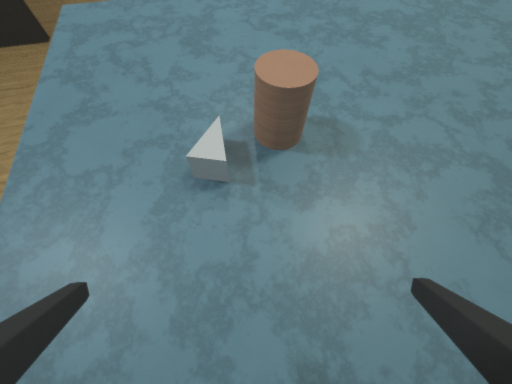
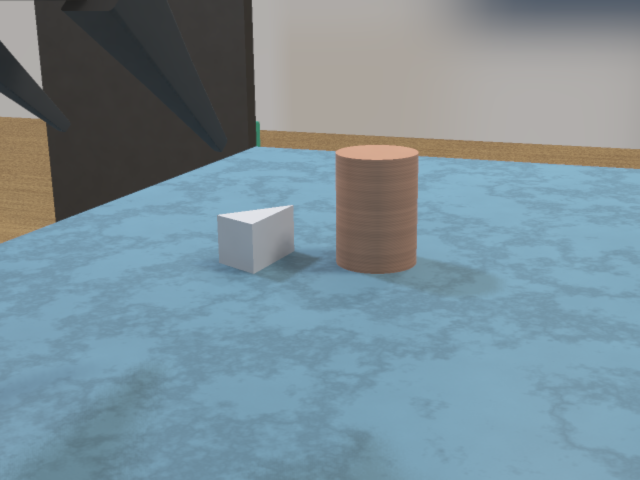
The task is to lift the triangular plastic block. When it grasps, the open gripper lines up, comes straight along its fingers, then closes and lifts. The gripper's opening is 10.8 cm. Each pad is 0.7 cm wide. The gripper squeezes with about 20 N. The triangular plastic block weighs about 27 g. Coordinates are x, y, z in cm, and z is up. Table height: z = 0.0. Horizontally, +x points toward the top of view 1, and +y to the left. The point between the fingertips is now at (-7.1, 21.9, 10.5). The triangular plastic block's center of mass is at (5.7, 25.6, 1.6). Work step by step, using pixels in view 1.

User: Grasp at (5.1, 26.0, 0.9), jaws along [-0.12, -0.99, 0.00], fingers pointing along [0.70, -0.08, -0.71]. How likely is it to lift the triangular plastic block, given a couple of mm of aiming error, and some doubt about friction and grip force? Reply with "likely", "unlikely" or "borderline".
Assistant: Open fingertips: (155, 159) and (266, 170)
Their height above the table: 0.9 cm
Way in: clear.
The fingers overlap it by 2.0 cm from their tips.
Width at the pads: 3.4 cm
Once gripped, the pads press on it head-on.
Weight: about 27 g
Center of mass: (213, 154)
The pads can hold that.
Answer: likely
